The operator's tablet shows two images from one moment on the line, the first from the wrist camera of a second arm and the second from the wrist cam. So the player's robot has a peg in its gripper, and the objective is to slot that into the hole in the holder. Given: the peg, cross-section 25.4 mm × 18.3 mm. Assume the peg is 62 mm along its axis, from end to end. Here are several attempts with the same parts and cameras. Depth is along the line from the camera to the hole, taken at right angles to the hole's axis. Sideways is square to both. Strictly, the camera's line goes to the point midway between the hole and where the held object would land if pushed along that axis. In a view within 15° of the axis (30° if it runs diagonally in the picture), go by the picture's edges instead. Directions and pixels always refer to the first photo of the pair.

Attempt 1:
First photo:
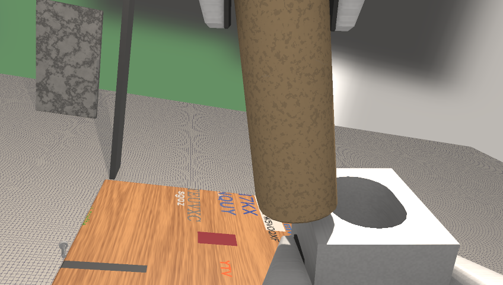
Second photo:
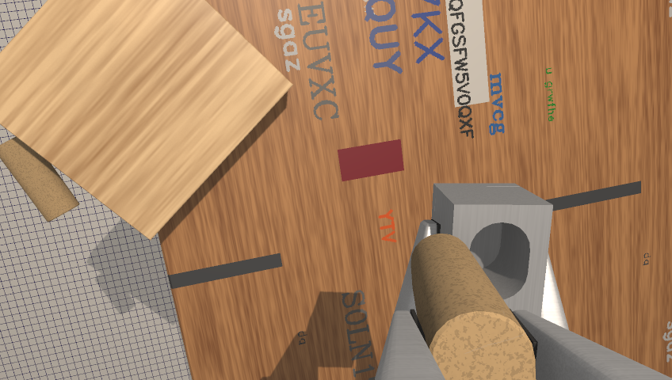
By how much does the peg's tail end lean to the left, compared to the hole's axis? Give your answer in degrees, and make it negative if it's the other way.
7
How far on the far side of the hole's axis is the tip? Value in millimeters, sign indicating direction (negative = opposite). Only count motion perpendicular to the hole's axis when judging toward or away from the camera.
-7.6
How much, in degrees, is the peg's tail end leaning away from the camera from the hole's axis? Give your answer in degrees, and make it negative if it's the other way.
4
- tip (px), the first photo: (294, 199)

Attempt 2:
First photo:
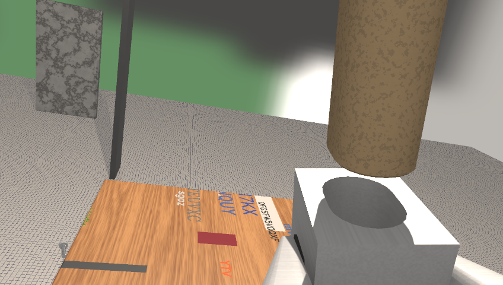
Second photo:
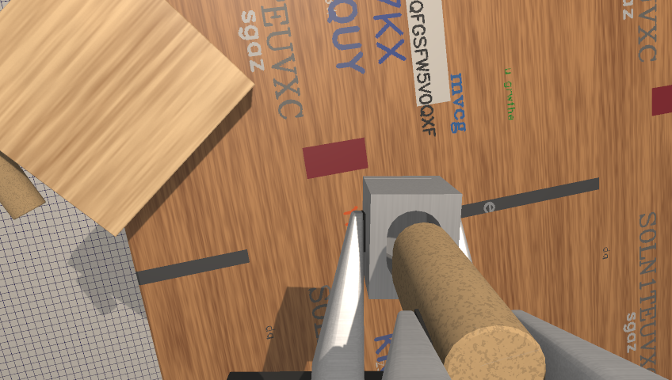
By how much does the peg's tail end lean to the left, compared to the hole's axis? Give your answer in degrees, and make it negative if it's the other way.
0
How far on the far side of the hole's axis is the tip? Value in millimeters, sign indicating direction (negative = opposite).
0.0
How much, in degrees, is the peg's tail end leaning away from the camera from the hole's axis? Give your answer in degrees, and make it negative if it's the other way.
0
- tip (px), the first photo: (367, 155)

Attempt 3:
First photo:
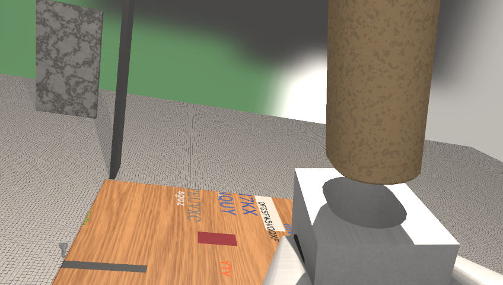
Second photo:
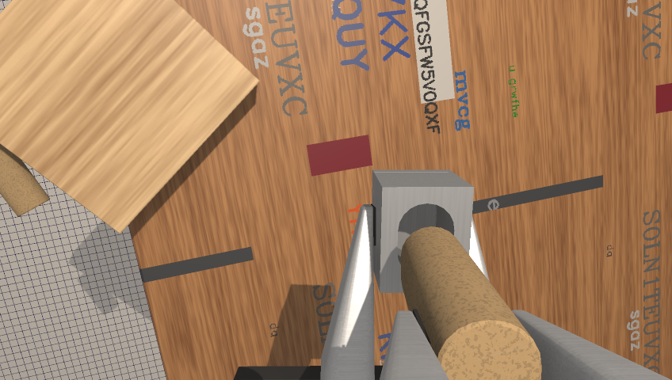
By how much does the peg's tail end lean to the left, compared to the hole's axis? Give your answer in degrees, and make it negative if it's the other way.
4
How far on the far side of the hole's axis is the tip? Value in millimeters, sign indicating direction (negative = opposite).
-3.9
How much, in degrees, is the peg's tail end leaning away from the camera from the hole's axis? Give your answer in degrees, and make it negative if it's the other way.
1
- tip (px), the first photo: (369, 162)

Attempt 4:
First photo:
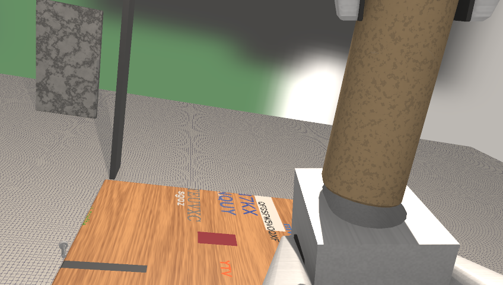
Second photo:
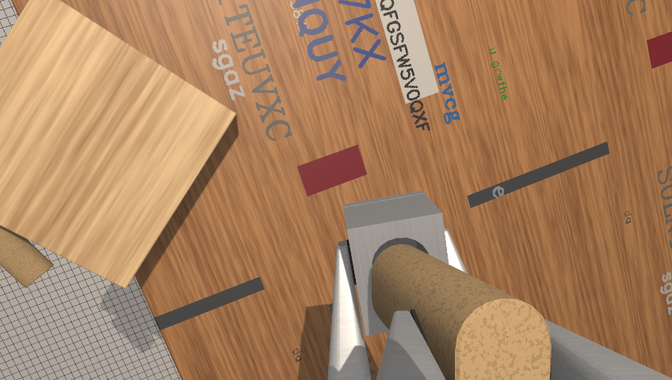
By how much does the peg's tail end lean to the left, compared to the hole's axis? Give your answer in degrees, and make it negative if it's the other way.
-6
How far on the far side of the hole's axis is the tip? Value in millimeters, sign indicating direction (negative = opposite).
-1.5
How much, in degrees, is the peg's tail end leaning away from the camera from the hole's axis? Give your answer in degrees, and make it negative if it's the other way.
12
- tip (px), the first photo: (358, 187)

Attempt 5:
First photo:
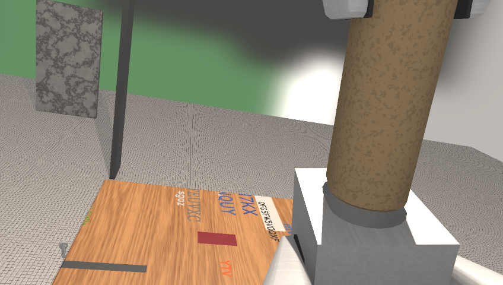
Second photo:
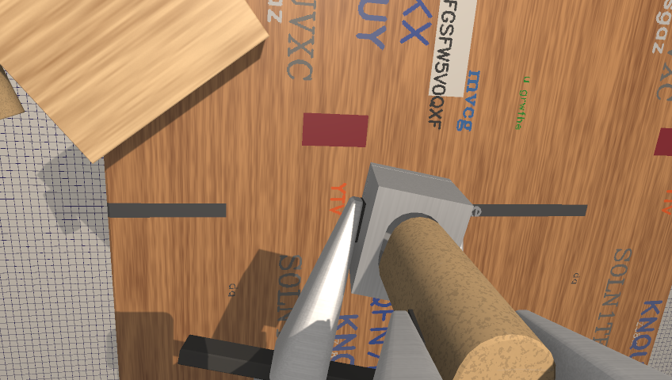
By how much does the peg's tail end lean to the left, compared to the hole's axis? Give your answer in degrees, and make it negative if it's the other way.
-3
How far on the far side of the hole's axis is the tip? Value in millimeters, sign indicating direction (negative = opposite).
0.1
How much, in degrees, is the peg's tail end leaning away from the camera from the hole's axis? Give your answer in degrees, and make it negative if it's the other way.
3
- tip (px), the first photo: (363, 187)
